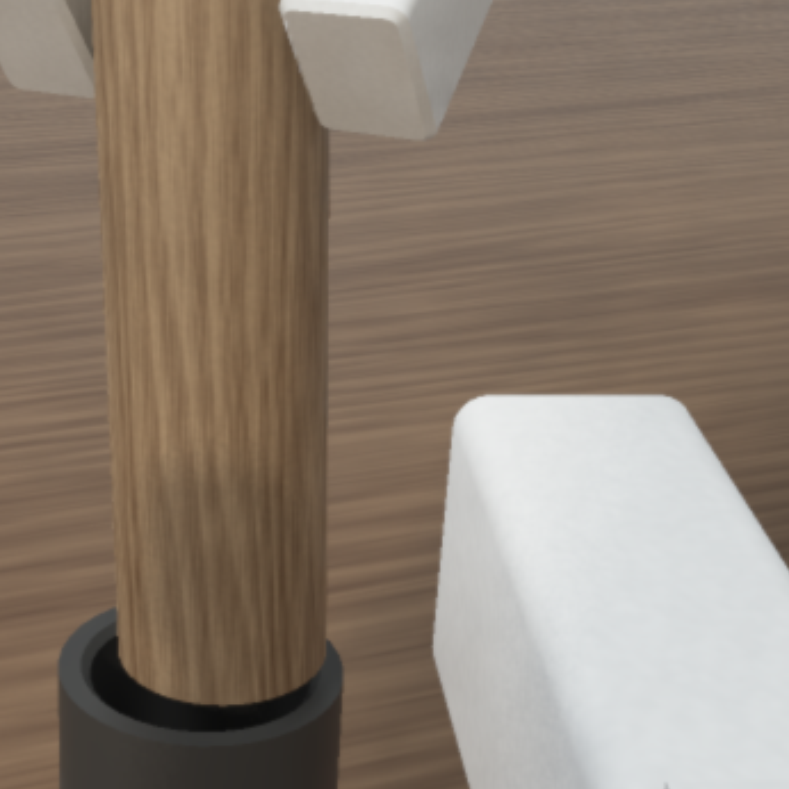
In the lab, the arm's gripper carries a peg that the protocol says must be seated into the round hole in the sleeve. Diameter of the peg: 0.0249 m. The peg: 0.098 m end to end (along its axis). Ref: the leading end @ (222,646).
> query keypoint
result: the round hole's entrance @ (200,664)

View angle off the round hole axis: 59°
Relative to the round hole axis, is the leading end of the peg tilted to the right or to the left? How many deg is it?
Right, 2°
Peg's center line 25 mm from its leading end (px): (218,456)
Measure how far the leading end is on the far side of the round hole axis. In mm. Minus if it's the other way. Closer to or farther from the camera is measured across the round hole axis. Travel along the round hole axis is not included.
-1.9
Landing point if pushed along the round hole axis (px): (221,673)
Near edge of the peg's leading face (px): (221,705)
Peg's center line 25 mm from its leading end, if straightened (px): (227,454)
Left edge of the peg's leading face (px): (118,645)
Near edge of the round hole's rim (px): (198,726)
